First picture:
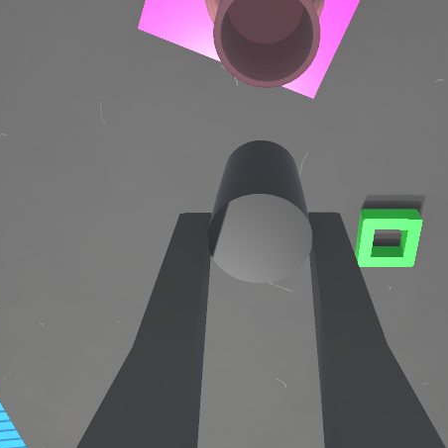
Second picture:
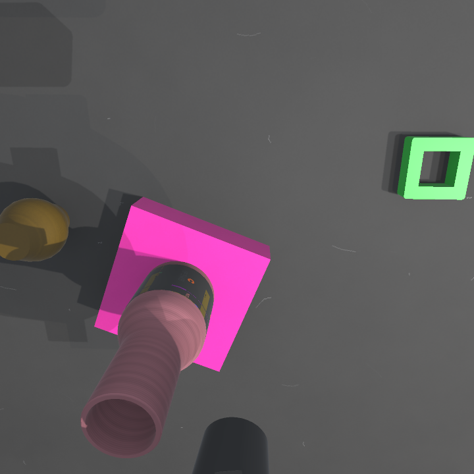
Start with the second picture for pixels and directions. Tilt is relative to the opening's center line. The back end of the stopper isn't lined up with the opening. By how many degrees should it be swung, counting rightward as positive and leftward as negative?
+3°
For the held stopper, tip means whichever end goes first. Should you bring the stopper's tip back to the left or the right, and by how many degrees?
The left, 3°
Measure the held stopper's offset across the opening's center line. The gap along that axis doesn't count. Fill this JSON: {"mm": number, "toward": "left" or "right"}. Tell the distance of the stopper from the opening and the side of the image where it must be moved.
{"mm": 31.5, "toward": "left"}
